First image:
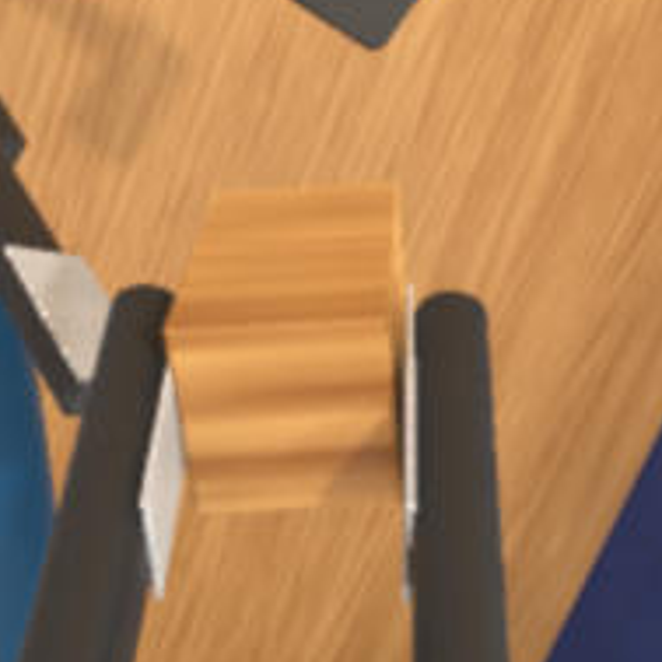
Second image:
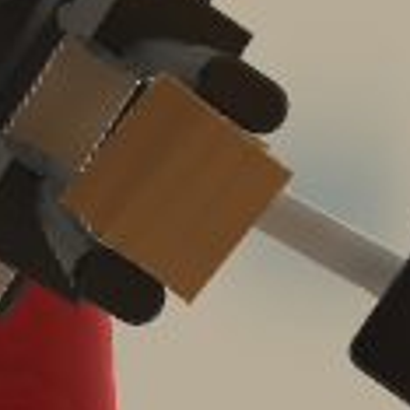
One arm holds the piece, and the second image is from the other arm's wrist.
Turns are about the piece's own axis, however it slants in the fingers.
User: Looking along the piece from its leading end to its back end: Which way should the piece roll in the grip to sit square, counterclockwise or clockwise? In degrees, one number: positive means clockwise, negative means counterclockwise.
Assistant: -6
